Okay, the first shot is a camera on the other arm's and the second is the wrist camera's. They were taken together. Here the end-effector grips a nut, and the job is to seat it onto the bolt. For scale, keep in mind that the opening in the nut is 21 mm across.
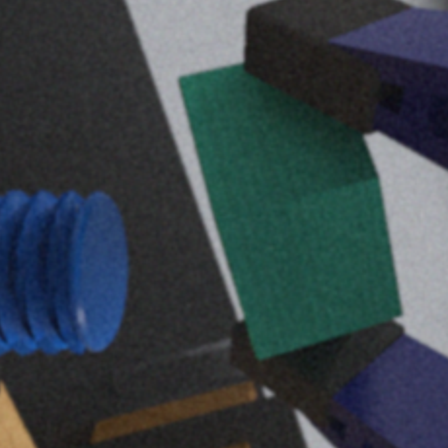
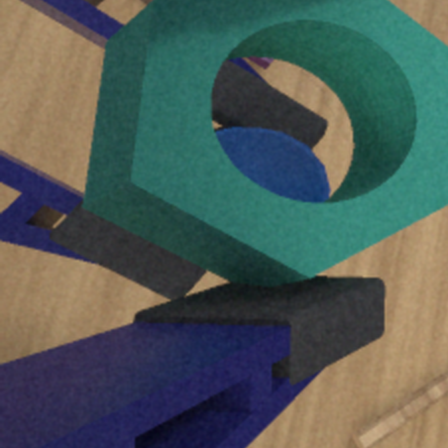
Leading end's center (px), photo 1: (219, 220)
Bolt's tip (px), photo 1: (106, 271)
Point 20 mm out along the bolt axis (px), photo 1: (272, 270)
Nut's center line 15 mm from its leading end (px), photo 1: (341, 188)
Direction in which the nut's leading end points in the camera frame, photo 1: [-0.94, 0.26, -0.22]
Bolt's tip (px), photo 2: (246, 197)
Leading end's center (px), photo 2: (263, 139)
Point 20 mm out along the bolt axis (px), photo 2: (256, 197)
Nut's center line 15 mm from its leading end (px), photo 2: (315, 113)
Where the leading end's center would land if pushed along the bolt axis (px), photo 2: (255, 144)
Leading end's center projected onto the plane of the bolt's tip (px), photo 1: (96, 220)
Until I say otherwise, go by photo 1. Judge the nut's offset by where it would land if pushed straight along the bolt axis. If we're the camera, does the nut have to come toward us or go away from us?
away from us
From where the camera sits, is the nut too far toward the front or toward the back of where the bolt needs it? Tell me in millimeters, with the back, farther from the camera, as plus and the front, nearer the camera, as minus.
-4 mm
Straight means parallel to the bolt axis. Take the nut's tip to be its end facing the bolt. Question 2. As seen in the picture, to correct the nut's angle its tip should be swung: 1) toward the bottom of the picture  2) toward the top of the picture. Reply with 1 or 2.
2
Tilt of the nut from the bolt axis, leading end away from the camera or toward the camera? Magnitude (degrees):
Toward, 7°
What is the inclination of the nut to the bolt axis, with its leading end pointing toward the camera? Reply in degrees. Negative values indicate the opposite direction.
7
